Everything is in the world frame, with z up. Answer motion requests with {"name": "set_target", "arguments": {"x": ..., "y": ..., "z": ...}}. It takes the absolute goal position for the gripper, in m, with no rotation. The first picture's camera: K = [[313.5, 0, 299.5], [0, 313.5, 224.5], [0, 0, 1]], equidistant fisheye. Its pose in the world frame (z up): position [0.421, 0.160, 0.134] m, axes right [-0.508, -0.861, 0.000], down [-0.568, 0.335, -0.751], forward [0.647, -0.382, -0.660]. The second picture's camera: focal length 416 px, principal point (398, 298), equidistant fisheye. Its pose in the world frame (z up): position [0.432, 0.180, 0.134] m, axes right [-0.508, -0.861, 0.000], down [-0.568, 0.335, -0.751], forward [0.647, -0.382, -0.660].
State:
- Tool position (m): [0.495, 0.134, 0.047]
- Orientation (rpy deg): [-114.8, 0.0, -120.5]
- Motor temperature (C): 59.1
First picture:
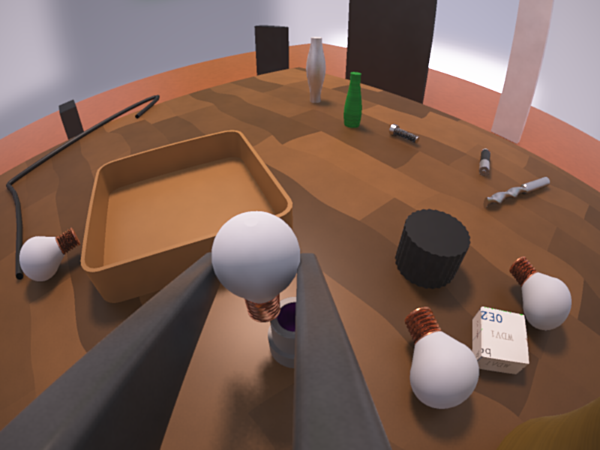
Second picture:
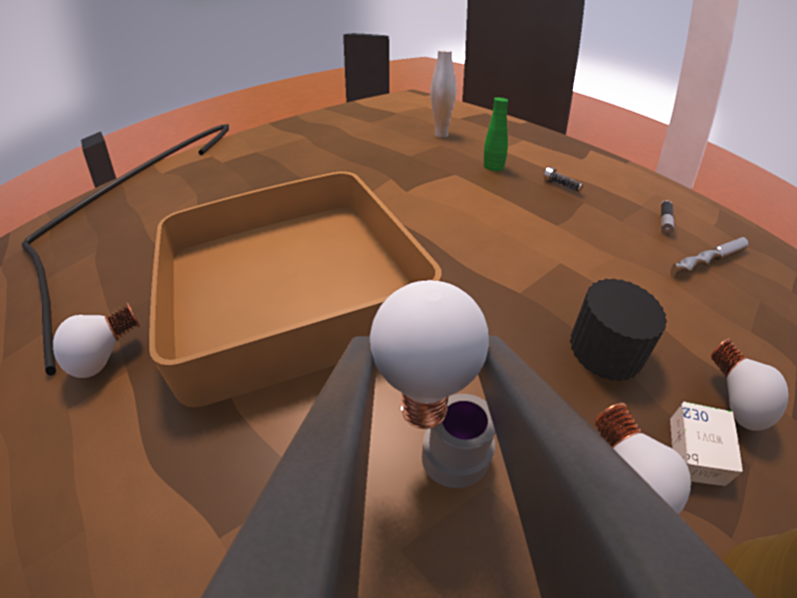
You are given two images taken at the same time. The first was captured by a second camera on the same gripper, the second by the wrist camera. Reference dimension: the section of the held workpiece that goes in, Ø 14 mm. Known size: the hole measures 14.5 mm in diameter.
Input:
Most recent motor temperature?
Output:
59.1 C
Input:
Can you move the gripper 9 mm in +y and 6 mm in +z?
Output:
{"name": "set_target", "arguments": {"x": 0.495, "y": 0.143, "z": 0.053}}
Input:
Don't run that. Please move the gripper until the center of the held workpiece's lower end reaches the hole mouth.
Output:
{"name": "set_target", "arguments": {"x": 0.486, "y": 0.124, "z": 0.046}}
